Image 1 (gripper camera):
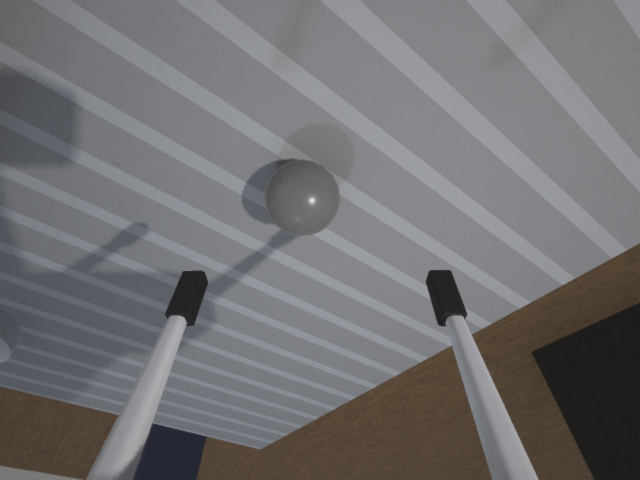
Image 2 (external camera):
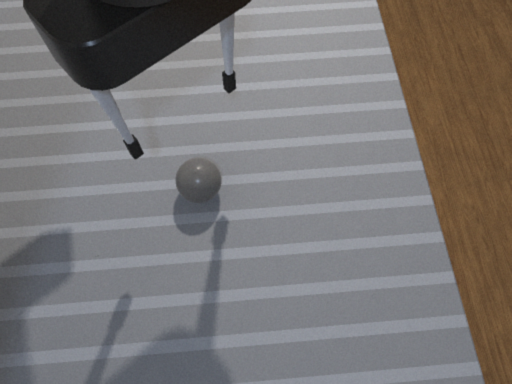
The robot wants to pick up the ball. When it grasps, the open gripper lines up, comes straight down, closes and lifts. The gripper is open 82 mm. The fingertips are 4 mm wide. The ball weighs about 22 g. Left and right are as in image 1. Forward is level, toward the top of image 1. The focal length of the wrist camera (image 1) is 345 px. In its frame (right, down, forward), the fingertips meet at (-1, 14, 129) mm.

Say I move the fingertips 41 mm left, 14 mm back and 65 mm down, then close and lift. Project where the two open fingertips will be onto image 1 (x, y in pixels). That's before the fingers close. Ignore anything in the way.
(167, 205) and (318, 204)

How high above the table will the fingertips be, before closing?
27 mm

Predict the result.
A finger hits the ball on the way in.

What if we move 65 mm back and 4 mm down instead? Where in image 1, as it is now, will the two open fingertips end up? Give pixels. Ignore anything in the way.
(236, 357) and (398, 357)

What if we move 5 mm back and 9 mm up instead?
(204, 303) and (429, 303)
